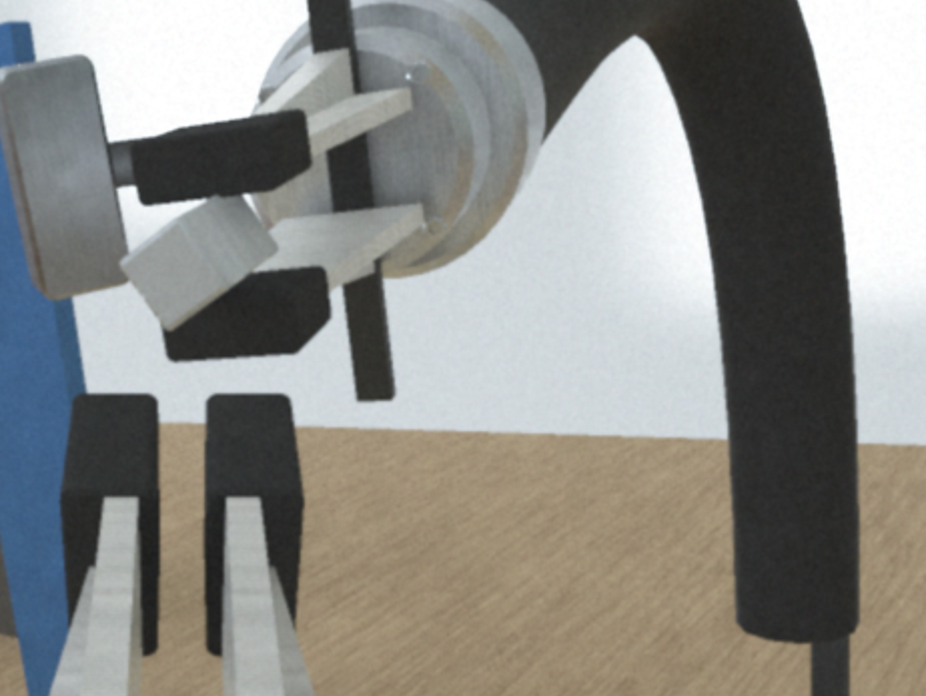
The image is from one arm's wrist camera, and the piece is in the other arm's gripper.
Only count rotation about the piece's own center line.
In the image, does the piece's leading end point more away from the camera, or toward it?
toward

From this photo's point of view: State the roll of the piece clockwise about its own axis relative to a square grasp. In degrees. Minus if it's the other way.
-28
